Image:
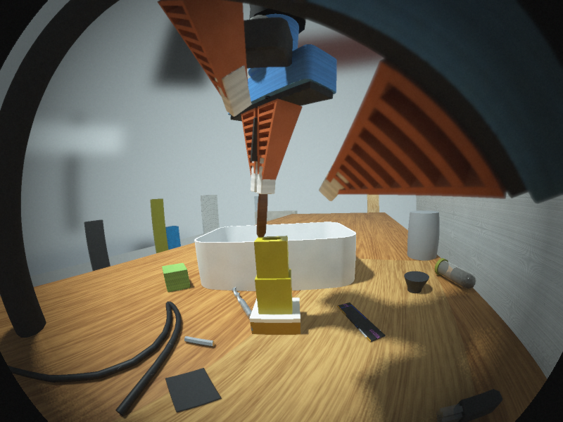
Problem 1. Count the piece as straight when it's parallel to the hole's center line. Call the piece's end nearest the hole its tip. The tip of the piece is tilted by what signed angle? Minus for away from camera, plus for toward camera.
-10°
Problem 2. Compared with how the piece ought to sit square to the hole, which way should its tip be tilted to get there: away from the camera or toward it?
Toward it
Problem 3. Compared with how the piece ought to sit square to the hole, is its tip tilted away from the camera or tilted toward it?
Away from the camera
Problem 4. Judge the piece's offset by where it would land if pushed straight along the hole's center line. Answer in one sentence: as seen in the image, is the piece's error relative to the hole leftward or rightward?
Its error is leftward.
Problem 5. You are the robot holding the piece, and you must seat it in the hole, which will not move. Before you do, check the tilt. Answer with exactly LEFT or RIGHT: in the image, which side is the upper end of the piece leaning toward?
RIGHT
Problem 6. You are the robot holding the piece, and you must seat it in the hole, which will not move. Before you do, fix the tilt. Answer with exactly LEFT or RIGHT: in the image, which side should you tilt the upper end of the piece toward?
LEFT
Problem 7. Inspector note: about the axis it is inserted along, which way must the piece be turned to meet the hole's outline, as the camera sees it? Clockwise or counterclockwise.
clockwise
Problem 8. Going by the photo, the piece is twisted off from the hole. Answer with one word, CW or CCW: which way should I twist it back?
CW
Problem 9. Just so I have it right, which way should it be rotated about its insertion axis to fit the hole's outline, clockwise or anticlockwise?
Clockwise
